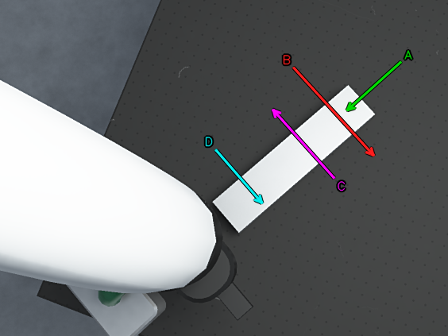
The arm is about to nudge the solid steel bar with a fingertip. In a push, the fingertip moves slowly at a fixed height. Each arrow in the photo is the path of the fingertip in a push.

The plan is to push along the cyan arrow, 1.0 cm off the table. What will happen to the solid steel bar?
It slides, and turns counterclockwise by about 20° (seen from above).
